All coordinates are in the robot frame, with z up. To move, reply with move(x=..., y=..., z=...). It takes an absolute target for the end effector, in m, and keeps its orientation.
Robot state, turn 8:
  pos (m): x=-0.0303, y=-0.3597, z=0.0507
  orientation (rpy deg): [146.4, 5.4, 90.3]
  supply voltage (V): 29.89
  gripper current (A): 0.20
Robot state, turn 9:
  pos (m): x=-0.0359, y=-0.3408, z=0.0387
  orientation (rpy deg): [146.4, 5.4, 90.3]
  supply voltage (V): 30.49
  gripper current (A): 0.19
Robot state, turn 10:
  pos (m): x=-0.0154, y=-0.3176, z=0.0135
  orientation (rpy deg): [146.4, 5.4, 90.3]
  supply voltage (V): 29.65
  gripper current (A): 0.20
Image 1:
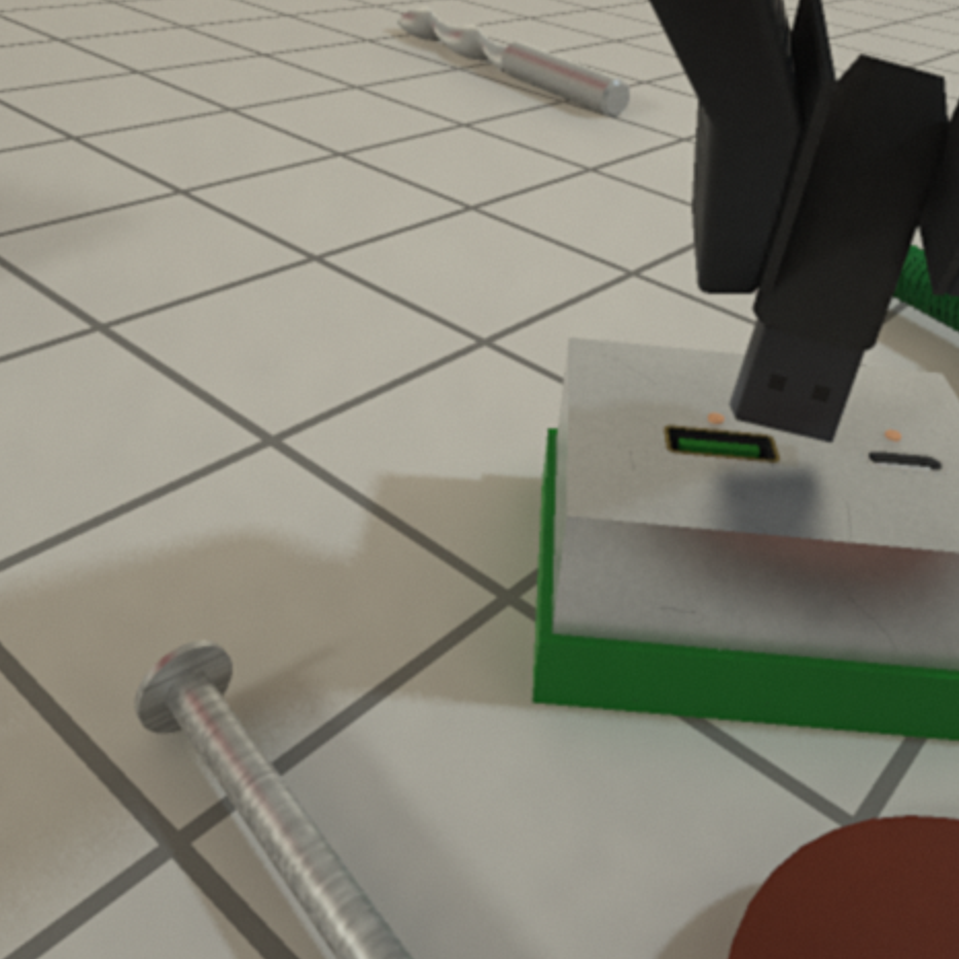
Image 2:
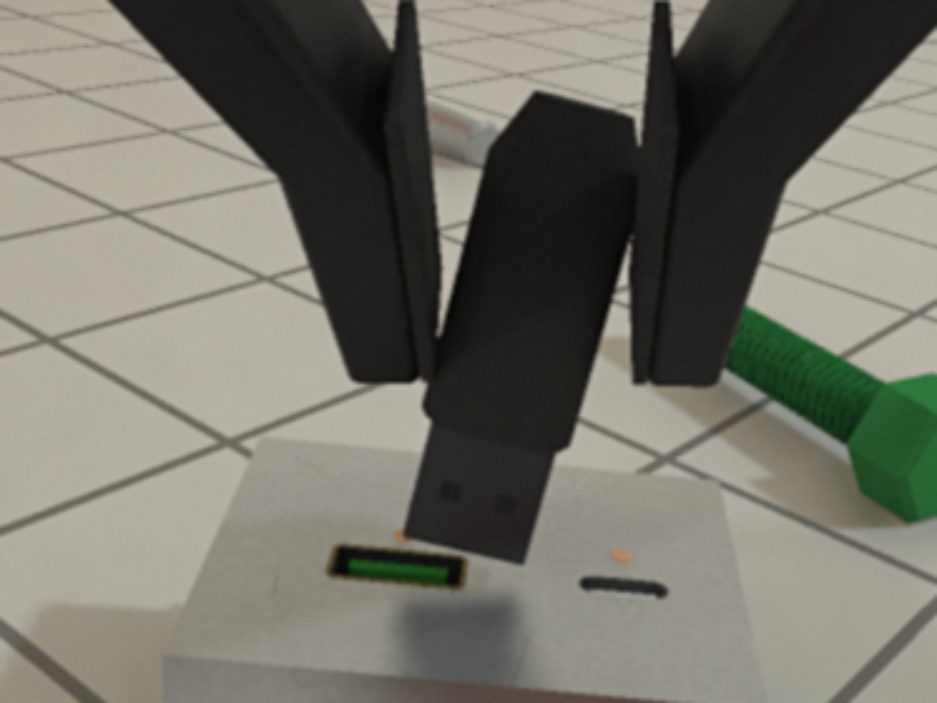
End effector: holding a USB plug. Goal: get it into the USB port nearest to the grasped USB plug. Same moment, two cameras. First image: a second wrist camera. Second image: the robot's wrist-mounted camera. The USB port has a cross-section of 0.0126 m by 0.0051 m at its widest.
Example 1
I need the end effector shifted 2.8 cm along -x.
move(x=-0.0434, y=-0.3176, z=0.0135)
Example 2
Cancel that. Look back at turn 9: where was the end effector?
x=-0.0359, y=-0.3408, z=0.0387
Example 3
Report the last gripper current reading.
0.20 A
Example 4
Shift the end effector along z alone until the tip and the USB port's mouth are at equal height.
move(x=-0.0154, y=-0.3176, z=0.0096)
